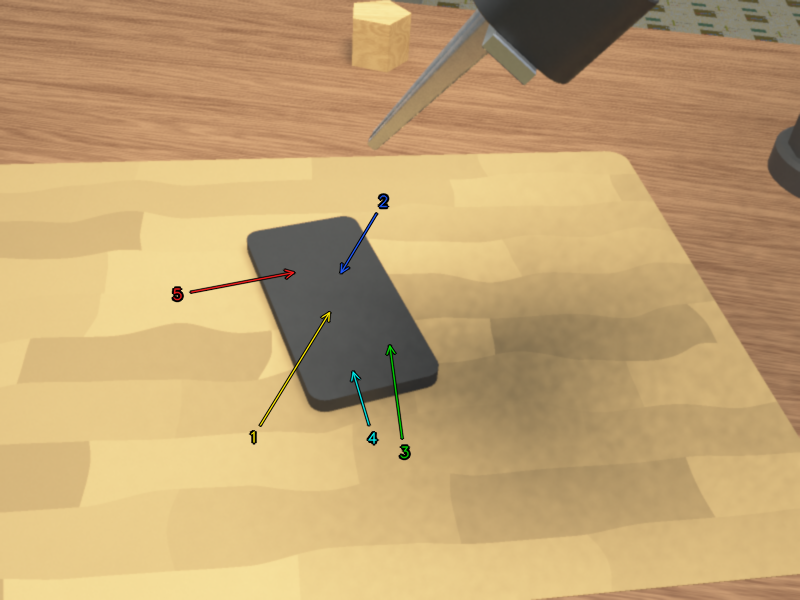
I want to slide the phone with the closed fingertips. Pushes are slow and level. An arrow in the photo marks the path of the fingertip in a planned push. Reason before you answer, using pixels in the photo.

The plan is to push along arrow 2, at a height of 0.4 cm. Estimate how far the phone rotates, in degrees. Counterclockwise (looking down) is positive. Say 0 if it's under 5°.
Center of mass: (335, 302)
Path: (376, 213) to (341, 272)
Looking along the push, its line passes 0.6 cm right of the center of mass.
Pushing on the right turns it counterclockwise.
Answer: 16
